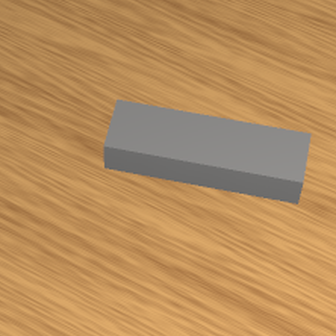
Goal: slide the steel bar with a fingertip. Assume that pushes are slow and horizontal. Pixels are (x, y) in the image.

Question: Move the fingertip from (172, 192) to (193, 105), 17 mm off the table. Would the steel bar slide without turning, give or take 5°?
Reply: No
